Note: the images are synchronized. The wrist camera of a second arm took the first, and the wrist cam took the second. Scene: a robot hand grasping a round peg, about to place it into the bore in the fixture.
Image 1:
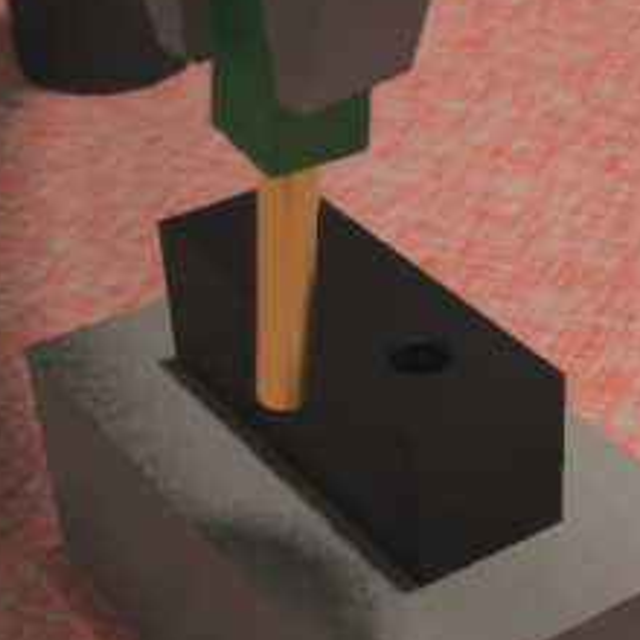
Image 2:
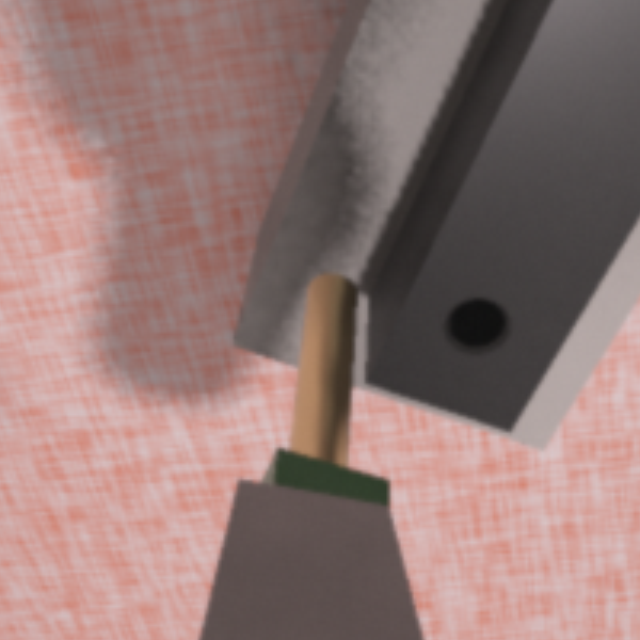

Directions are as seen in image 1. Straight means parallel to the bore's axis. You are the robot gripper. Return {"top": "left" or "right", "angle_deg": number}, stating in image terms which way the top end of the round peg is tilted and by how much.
{"top": "right", "angle_deg": 5}

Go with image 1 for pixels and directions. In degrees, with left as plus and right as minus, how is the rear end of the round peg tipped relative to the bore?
-5°

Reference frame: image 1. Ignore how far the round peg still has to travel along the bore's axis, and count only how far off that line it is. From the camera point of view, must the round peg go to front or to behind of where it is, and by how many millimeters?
To behind, 12.3 mm

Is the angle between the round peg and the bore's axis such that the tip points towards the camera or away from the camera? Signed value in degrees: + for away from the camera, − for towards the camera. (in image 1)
5
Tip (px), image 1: (283, 398)
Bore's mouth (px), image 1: (419, 354)
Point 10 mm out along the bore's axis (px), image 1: (417, 293)
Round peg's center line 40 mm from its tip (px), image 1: (289, 137)
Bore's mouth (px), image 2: (477, 326)
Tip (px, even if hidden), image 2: (333, 289)
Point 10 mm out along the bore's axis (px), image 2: (481, 364)
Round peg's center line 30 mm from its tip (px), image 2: (320, 438)
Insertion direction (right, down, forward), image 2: [0.00, -0.54, 0.84]
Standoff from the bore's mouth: 2.4 mm
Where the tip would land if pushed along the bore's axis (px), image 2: (333, 281)
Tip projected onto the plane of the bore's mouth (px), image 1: (284, 413)

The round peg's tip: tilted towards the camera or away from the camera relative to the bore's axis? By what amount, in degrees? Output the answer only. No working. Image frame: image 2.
Towards, 7°
